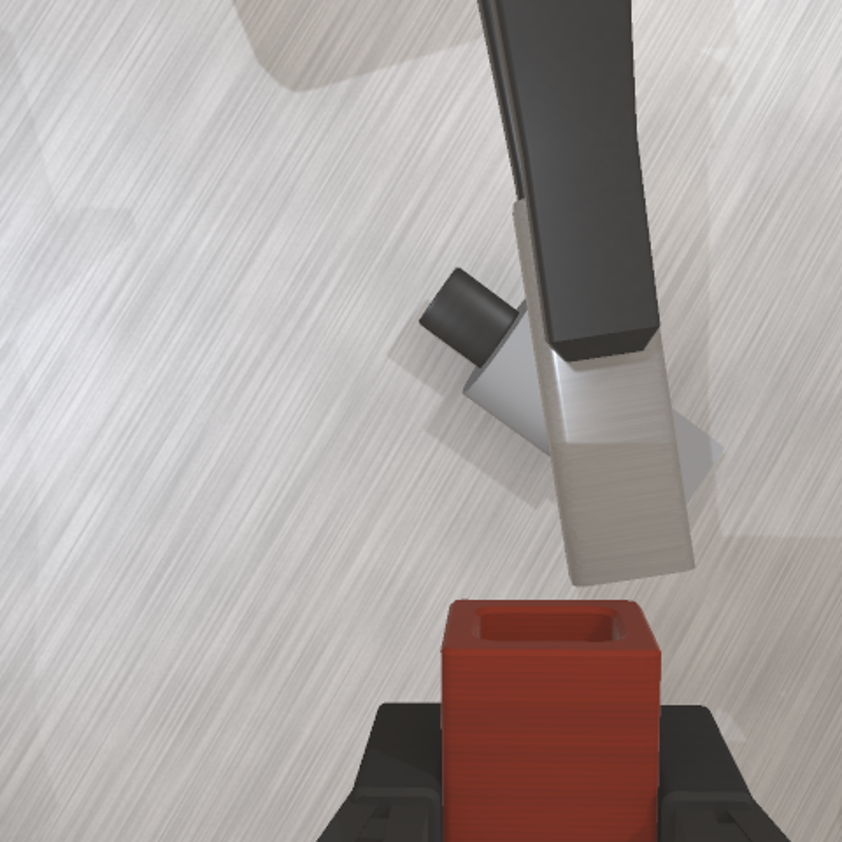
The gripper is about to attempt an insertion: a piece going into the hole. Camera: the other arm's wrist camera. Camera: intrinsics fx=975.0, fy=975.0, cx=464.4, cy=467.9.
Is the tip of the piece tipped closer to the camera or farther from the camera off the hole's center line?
closer
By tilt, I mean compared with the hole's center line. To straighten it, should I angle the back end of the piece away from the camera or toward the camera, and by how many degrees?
Toward the camera, 4.1 degrees
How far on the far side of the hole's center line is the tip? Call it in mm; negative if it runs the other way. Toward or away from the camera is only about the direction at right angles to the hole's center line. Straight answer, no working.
+12.4
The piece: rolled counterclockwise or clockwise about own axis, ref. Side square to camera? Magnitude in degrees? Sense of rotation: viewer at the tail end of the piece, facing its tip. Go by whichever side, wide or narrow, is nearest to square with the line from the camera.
6.1 degrees counterclockwise
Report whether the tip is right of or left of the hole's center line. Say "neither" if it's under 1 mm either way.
right
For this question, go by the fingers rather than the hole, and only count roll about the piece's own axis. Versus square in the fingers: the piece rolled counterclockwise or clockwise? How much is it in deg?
0.0 degrees
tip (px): (630, 571)
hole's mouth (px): (547, 622)
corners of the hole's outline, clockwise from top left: (479, 607), (611, 608), (623, 639), (476, 638)
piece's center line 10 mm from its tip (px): (614, 470)
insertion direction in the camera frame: [0.01, 0.99, 0.15]
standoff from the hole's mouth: 1.5 mm
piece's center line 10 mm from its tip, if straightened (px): (632, 470)
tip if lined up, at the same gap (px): (547, 605)
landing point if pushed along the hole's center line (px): (629, 586)
